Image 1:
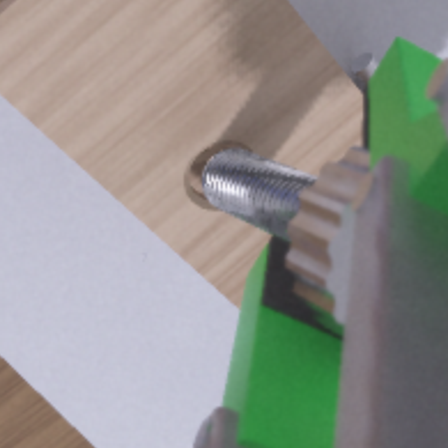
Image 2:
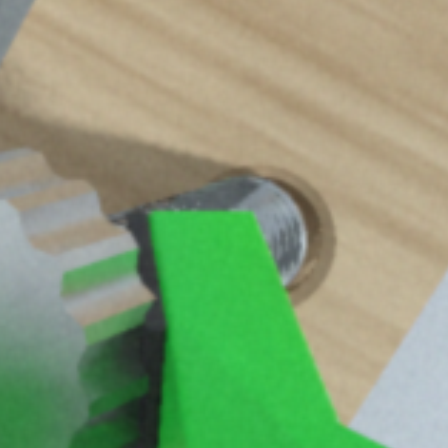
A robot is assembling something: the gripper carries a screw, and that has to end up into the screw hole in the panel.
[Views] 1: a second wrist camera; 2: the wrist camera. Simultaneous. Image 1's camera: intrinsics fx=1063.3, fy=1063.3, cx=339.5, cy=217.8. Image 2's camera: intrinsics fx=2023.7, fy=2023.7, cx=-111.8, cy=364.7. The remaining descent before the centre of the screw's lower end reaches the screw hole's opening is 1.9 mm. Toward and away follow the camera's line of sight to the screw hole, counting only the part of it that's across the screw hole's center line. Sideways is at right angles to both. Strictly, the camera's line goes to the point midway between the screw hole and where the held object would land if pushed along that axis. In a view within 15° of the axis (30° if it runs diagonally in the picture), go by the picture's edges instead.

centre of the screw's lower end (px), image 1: (229, 179)
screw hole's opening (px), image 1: (222, 176)
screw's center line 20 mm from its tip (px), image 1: (277, 199)
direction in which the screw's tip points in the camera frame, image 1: [-0.49, -0.20, 0.85]
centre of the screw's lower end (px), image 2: (249, 237)
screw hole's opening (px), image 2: (257, 241)
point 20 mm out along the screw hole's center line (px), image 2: (244, 282)
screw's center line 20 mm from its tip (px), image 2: (162, 269)
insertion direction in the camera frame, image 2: [0.23, -0.24, 0.94]
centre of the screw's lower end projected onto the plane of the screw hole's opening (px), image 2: (250, 233)
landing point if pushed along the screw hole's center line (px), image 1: (227, 174)
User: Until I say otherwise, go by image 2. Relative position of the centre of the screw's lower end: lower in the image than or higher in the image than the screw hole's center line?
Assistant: higher
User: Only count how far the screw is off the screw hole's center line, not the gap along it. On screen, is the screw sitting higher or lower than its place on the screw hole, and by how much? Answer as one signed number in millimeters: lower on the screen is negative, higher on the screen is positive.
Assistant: +0.7 mm
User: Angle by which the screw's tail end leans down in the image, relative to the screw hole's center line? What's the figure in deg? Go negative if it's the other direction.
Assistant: -1
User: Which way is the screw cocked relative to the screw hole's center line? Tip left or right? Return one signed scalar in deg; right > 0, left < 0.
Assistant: 19
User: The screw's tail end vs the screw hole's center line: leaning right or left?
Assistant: left
